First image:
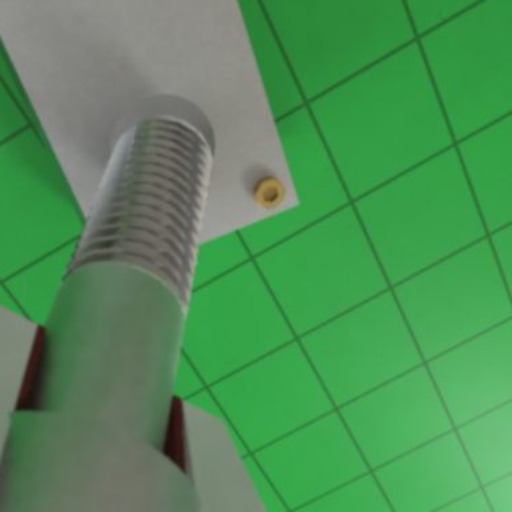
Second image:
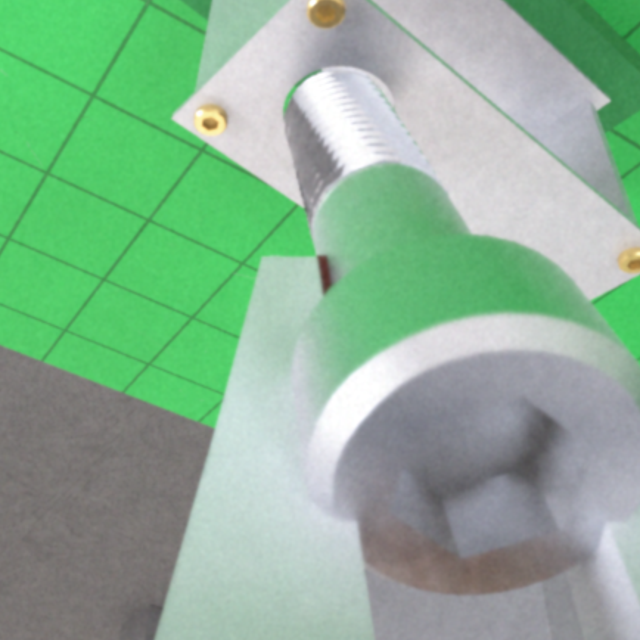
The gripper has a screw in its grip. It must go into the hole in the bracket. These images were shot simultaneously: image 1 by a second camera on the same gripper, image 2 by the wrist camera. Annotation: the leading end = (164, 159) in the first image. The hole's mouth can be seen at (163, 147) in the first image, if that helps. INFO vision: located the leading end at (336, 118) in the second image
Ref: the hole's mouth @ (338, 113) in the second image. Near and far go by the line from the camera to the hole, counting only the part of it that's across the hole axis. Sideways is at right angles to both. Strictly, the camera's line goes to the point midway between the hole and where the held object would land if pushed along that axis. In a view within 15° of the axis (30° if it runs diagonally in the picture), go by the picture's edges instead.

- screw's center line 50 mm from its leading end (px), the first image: (115, 328)
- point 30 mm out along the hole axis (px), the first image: (184, 195)
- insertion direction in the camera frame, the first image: [-0.12, -0.45, 0.89]
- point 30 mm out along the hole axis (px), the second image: (340, 224)
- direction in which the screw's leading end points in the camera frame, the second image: [-0.03, -0.43, 0.90]
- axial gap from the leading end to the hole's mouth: 3.2 mm
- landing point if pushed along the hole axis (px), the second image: (336, 107)
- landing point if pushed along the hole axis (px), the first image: (162, 154)
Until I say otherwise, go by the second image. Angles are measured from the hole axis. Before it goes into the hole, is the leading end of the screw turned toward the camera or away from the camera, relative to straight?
away
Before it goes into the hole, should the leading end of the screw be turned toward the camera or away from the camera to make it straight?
toward
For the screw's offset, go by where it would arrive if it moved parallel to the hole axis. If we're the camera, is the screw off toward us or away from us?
toward us
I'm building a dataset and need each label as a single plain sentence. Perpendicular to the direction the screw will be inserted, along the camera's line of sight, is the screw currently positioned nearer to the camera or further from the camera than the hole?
It is positioned nearer to the camera.
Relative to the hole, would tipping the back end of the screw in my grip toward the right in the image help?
No
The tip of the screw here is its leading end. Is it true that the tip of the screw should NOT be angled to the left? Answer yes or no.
yes
